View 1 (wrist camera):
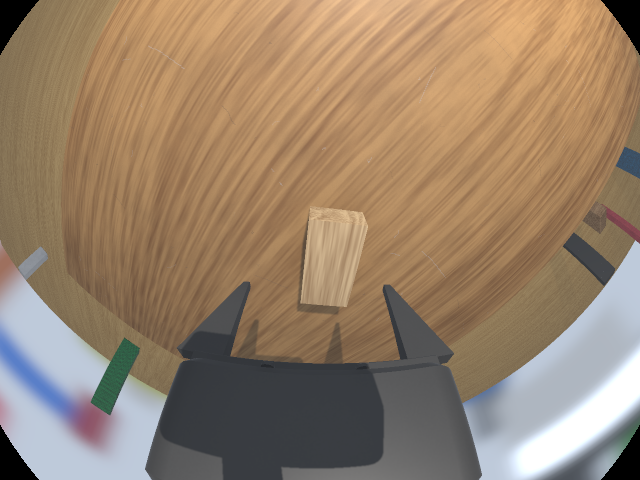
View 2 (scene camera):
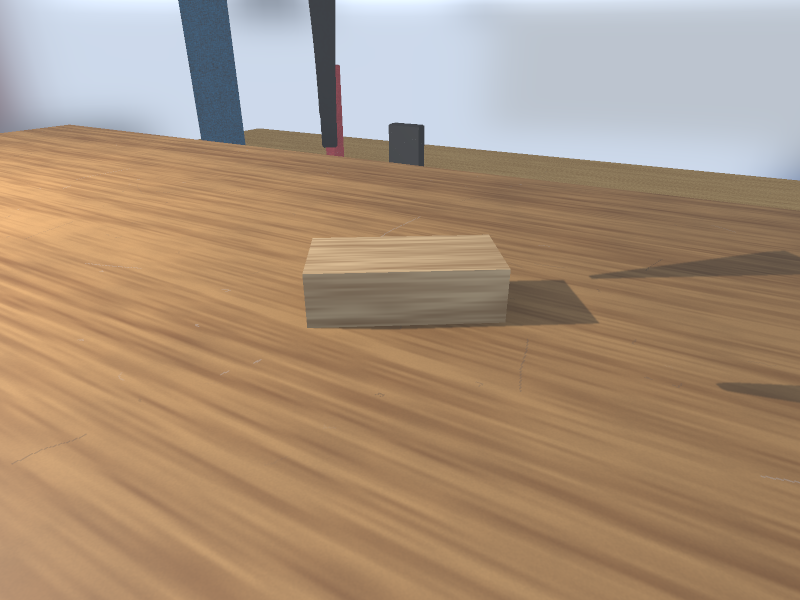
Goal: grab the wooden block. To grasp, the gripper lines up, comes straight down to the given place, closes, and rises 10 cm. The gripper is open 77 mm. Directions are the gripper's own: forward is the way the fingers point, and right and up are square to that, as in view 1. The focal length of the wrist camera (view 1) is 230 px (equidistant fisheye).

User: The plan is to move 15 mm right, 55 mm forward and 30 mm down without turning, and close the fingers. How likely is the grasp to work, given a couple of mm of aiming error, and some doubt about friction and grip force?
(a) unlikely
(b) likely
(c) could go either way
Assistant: a

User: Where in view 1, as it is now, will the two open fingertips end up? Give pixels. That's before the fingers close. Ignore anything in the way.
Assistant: (288, 268) and (379, 269)

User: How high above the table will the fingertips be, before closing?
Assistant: 28 mm

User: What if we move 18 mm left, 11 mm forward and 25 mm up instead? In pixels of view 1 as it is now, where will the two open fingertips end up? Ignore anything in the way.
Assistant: (219, 236) and (354, 239)

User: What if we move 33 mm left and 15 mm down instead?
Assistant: (207, 297) and (326, 304)
